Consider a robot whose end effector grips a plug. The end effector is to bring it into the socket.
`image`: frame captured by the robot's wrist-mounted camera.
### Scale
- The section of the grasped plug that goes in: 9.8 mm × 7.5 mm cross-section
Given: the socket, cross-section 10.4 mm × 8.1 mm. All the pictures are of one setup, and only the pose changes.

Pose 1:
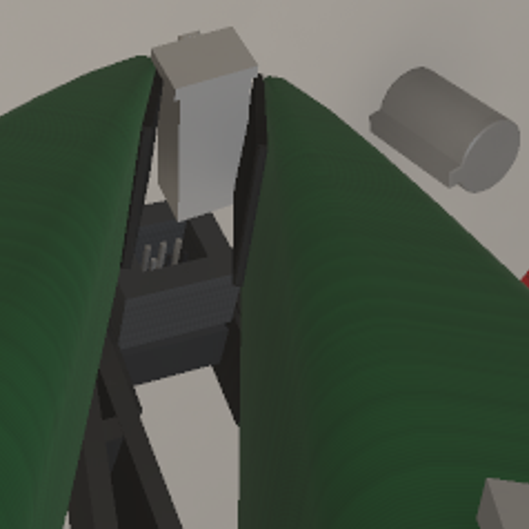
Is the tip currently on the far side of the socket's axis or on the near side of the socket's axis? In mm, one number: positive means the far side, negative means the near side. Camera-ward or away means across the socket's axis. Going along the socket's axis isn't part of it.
-0.4
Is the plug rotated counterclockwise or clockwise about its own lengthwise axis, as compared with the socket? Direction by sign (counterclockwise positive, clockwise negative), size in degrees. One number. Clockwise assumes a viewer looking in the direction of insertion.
0.5
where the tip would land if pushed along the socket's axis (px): x=187, y=250

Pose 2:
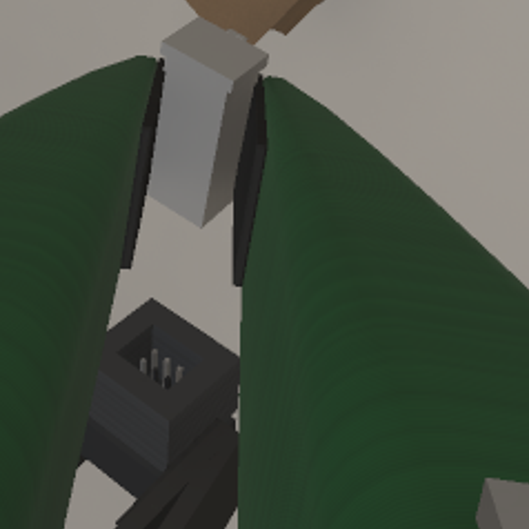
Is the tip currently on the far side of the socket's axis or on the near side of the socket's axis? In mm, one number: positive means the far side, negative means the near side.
3.9
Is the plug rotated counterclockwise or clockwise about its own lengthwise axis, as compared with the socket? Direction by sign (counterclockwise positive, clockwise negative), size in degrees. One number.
4.7
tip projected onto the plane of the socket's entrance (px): x=181, y=337

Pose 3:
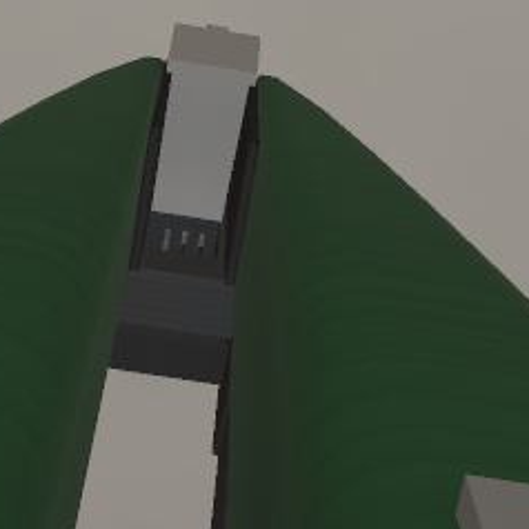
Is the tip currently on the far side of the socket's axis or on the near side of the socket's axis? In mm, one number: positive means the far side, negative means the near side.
0.0
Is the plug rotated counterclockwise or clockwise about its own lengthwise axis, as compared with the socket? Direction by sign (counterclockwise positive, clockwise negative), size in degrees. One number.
0.0
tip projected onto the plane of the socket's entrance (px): x=183, y=231

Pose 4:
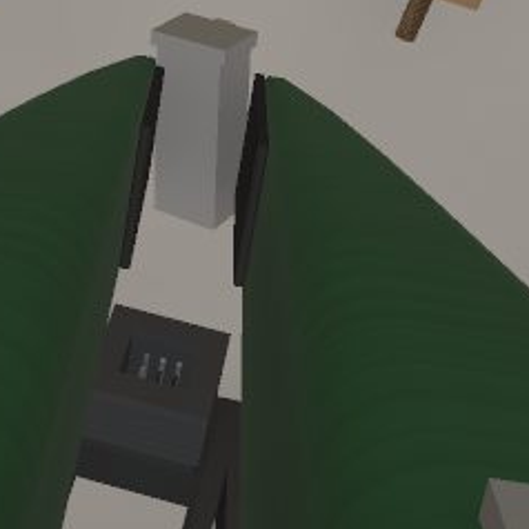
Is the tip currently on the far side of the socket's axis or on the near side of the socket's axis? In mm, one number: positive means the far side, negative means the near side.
4.6
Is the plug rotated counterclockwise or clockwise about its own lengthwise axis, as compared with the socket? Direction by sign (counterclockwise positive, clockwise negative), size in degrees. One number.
-21.7
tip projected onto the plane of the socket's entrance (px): x=175, y=337

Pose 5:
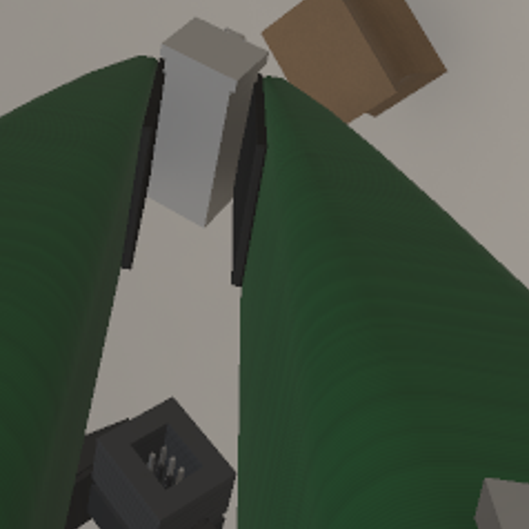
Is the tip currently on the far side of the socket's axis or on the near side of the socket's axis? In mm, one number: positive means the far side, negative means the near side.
-1.4
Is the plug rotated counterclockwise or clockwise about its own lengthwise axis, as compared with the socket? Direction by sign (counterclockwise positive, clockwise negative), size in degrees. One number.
19.9
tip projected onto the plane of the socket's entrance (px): x=143, y=458

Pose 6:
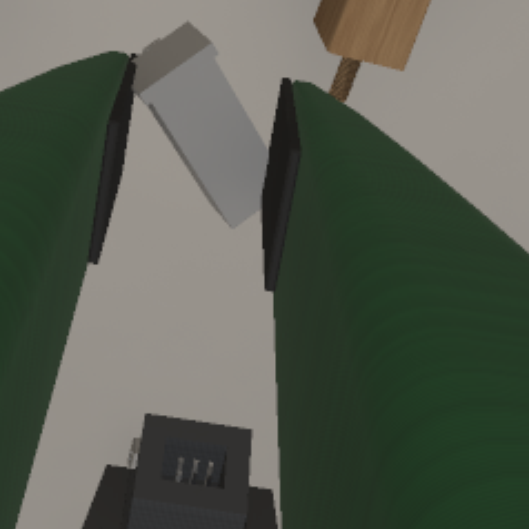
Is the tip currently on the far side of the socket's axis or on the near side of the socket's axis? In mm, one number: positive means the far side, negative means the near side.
3.4
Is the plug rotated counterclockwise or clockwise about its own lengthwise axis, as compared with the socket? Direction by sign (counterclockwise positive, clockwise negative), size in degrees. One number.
31.3
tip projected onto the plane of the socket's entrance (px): x=196, y=444

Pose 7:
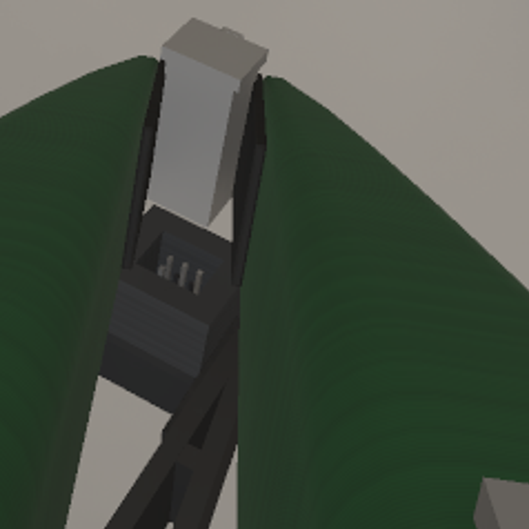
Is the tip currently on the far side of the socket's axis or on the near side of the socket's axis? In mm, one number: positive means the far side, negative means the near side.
0.1
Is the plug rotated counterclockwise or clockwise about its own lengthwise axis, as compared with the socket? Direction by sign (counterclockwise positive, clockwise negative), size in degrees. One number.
0.0
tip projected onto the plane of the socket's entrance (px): x=178, y=260

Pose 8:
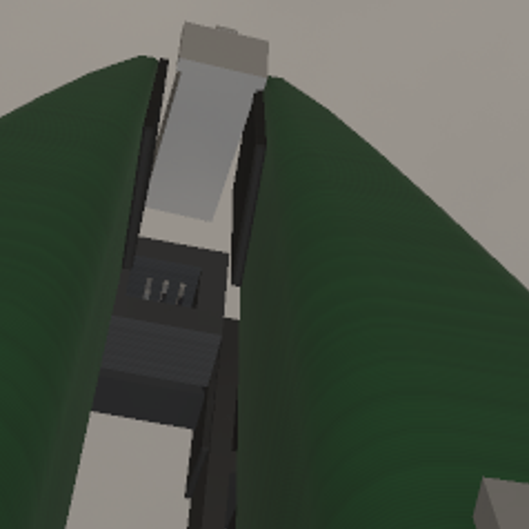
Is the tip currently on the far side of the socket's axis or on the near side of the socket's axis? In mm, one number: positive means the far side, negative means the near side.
1.2
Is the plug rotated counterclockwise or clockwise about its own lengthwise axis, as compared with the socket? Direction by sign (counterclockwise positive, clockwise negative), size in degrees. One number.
0.9
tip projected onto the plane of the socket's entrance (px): x=161, y=274
